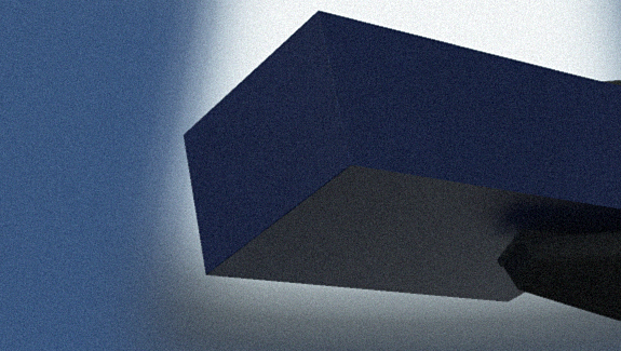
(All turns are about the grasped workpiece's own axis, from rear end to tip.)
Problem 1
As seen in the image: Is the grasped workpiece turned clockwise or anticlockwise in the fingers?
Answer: clockwise

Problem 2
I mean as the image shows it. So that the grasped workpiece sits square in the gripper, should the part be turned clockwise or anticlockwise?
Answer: anticlockwise

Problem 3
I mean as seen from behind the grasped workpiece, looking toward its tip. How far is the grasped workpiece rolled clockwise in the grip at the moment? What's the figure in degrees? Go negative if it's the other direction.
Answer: -20.0
